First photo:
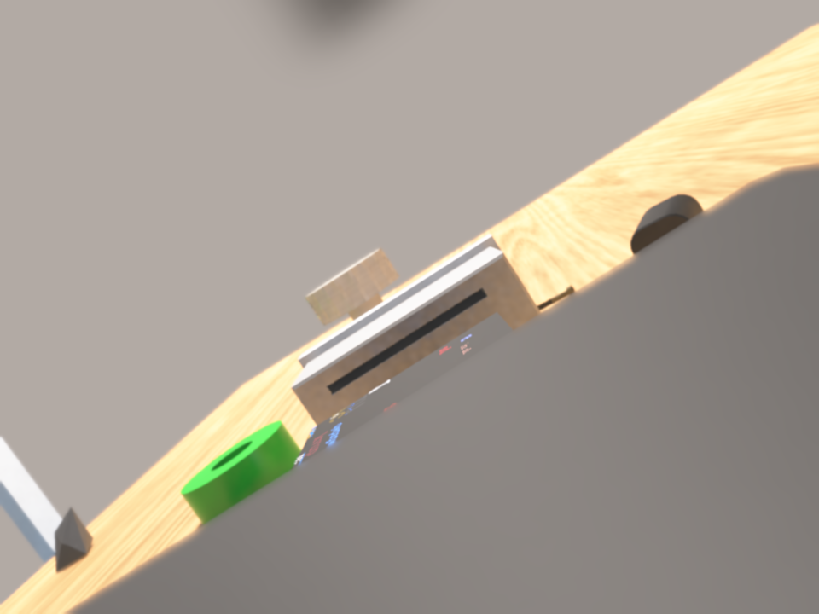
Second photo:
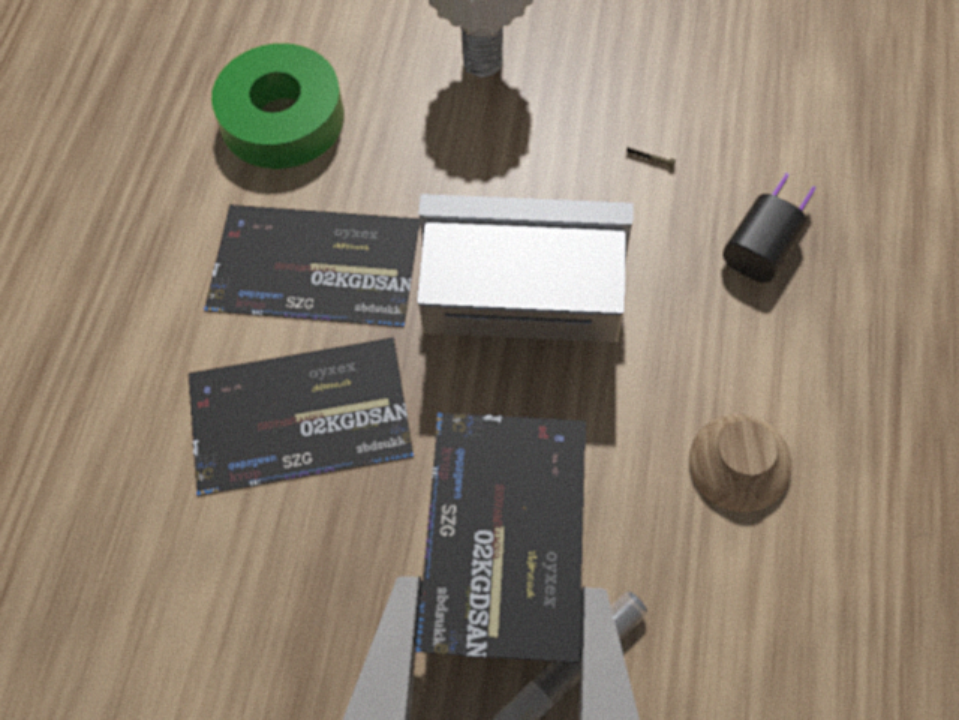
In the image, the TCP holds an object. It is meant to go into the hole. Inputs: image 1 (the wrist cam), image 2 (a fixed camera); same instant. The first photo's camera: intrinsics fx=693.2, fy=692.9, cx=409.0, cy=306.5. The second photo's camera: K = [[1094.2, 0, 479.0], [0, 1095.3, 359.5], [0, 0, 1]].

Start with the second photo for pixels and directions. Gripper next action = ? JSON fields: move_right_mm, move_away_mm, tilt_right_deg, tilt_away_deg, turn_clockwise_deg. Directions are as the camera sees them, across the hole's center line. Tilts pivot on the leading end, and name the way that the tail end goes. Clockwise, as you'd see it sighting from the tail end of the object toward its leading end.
{"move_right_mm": 0.3, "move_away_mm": 0.0, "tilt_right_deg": 0, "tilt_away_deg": 0, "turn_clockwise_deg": 0}
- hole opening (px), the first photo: [406, 341]
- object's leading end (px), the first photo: [404, 372]
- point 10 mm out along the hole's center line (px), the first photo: [406, 348]
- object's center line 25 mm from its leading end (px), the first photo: [402, 398]
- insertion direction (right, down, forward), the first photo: [0.00, -0.13, 0.99]
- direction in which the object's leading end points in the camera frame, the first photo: [0.01, -0.13, 0.99]
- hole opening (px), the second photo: [518, 318]
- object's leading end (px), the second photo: [511, 417]
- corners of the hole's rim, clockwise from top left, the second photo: [444, 313], [592, 320], [591, 323], [444, 316]
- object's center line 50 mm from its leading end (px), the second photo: [503, 551]
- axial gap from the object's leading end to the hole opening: 41 mm
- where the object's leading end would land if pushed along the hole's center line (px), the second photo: [517, 318]
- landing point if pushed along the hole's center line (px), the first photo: [405, 342]
